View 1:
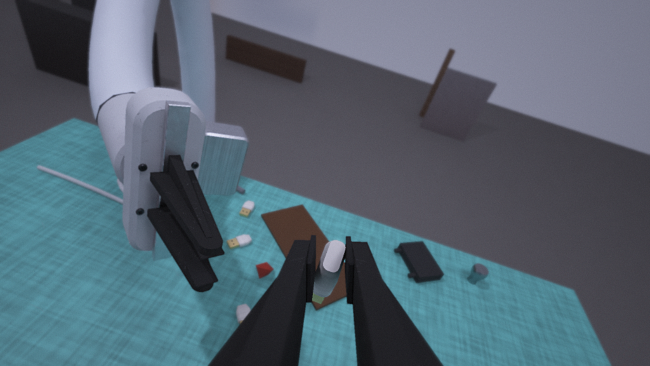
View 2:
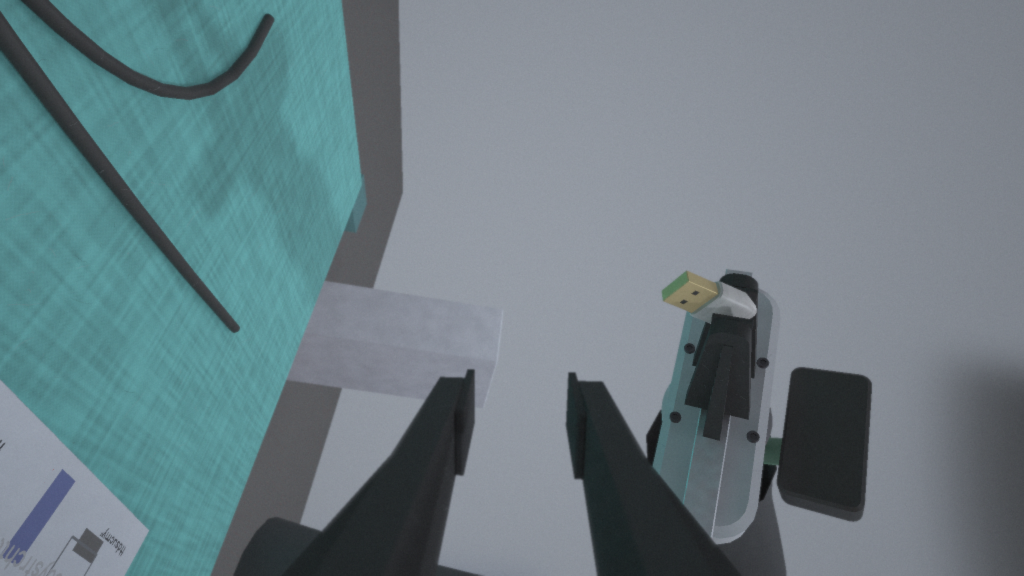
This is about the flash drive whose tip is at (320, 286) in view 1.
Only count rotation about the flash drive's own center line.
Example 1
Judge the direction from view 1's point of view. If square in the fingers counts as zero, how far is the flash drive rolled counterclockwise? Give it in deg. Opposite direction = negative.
-17.0

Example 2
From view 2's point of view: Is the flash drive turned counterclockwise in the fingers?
Yes

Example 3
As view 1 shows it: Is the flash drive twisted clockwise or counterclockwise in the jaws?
Clockwise
